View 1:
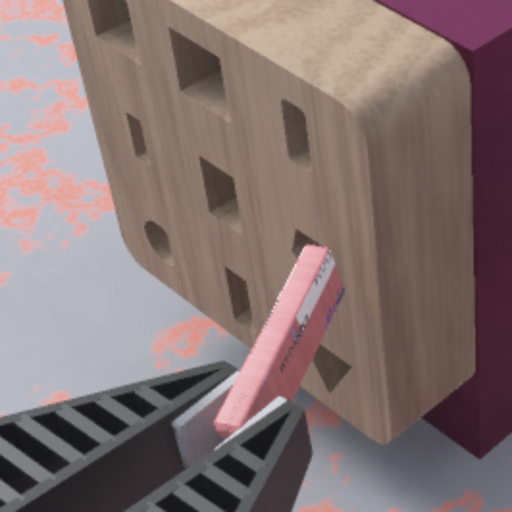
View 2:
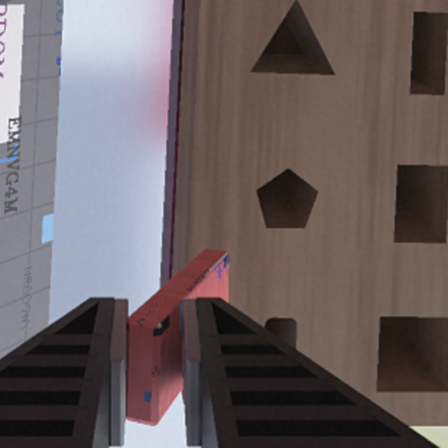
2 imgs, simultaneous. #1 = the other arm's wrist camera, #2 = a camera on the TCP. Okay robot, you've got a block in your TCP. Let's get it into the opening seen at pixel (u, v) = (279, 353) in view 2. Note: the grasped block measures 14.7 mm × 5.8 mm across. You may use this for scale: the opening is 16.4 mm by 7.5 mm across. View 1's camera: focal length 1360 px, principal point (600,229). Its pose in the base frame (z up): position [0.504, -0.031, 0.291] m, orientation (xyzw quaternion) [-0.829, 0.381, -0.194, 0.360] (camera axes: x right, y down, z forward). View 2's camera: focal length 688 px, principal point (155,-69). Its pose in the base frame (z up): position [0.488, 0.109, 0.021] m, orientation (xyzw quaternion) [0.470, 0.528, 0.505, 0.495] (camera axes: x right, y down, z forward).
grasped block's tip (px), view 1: (326,266)
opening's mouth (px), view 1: (296,135)
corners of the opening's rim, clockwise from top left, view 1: (280,96), (304,111), (312,174), (288,159)
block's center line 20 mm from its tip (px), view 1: (288,343)
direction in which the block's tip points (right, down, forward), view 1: [0.26, -0.75, 0.61]
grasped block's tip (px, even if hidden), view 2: (216,285)
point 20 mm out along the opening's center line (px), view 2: (304,416)
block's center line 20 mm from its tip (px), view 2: (188,317)
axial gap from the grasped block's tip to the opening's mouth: 9.2 mm
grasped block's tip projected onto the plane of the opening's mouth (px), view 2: (209,264)
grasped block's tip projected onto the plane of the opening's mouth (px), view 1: (359,244)
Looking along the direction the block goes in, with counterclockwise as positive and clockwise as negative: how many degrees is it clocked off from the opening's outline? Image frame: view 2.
3°
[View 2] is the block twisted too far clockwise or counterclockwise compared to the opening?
counterclockwise
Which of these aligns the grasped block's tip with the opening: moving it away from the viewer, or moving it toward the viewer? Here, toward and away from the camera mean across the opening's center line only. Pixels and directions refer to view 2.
away
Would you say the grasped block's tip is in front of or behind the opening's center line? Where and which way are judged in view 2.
in front
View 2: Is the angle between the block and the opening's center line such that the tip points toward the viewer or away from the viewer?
away
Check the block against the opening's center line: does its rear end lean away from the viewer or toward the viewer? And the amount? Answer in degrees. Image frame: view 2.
19 deg toward
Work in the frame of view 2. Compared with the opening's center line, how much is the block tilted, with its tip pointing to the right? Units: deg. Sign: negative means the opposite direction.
18
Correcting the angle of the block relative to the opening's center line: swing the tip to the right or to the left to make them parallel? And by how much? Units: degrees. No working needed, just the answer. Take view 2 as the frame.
18 deg left
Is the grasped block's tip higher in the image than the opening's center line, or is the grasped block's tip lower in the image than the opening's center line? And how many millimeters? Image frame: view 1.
26.0 mm lower
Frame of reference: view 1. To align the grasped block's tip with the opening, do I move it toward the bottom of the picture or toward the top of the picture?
up
